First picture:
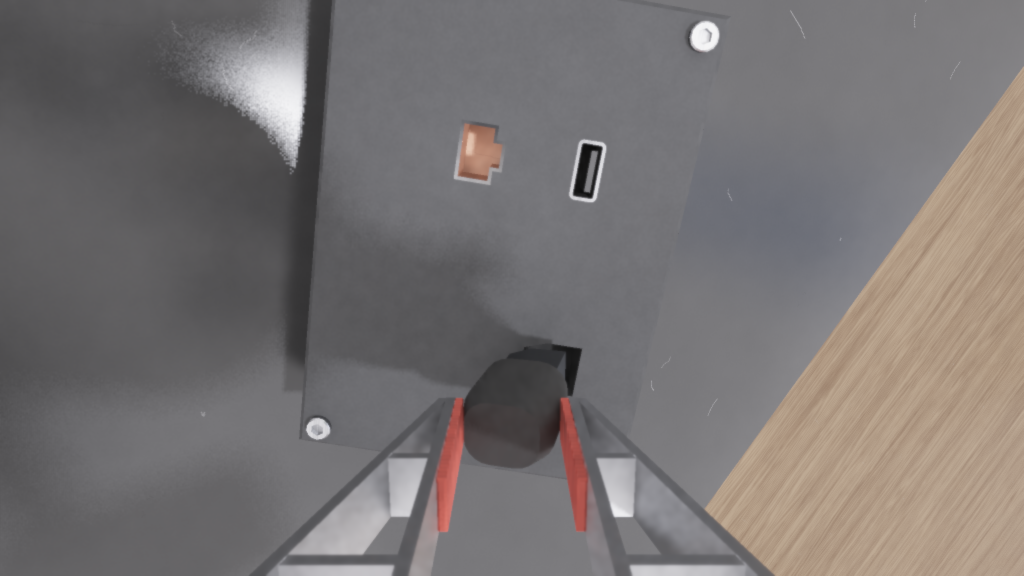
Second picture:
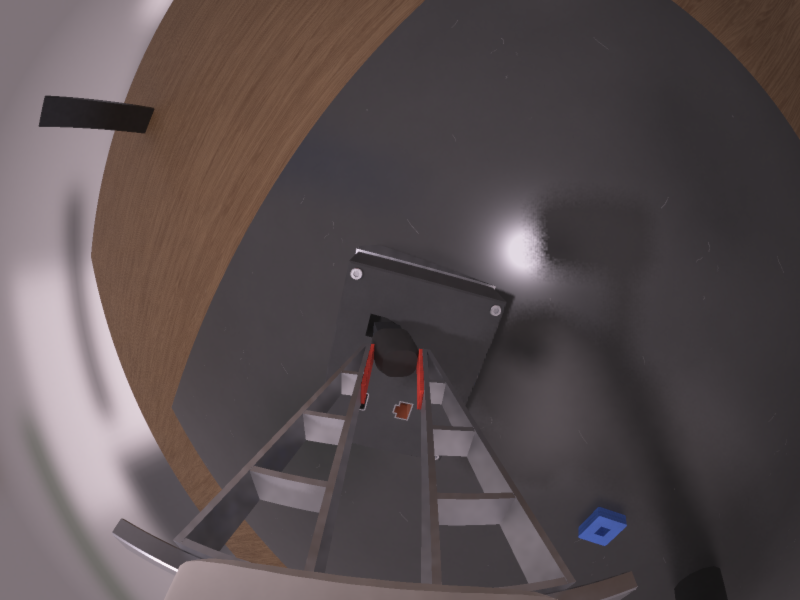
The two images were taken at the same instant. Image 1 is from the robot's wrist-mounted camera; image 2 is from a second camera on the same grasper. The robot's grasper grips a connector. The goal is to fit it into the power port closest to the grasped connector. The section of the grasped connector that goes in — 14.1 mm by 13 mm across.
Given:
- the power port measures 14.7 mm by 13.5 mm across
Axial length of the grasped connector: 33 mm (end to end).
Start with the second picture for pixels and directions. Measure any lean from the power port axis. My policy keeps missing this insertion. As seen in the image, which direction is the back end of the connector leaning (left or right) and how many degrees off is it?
Right, 14 degrees
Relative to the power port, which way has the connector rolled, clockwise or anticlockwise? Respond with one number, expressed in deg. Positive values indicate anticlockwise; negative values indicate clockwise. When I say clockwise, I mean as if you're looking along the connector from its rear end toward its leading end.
9
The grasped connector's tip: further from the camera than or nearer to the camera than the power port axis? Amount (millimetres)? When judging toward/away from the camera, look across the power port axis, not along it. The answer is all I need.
0 mm
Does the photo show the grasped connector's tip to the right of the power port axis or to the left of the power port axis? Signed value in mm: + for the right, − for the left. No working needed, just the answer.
3
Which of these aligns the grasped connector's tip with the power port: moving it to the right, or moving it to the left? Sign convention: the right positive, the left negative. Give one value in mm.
-3
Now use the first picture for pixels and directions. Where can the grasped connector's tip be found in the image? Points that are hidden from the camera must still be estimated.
[537, 372]
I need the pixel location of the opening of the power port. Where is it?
[549, 368]
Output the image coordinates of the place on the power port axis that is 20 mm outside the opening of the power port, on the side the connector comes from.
[553, 403]
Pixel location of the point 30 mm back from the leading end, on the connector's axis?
[505, 428]
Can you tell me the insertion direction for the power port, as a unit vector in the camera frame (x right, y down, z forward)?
[0.01, -0.26, 0.97]
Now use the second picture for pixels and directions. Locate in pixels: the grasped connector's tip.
[386, 332]
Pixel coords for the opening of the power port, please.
[381, 328]
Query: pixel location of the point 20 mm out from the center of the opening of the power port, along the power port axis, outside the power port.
[377, 343]
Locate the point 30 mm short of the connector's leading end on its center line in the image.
[398, 360]
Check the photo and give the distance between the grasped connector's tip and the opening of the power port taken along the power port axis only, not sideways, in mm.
4 mm
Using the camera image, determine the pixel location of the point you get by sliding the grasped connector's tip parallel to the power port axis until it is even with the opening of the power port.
[386, 329]
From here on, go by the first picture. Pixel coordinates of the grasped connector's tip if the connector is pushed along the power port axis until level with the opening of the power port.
[536, 366]
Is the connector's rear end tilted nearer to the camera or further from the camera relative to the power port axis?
Nearer
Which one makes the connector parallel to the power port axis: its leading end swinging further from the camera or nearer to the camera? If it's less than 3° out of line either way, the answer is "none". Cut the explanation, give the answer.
none
